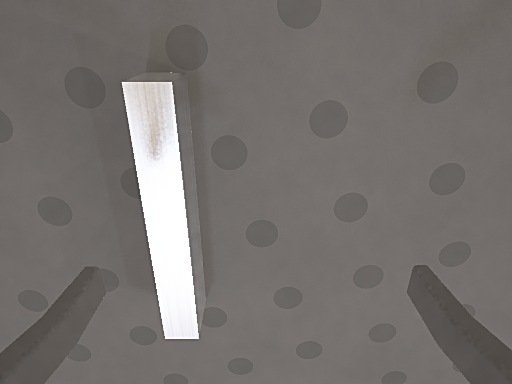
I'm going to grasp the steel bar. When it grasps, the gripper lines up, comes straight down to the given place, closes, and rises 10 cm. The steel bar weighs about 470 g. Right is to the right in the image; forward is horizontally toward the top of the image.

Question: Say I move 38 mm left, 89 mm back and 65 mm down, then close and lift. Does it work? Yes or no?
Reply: No

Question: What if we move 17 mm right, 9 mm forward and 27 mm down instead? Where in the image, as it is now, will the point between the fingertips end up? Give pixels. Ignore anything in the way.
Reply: (304, 209)

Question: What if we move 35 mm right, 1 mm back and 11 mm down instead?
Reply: (363, 260)

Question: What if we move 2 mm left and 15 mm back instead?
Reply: (251, 316)
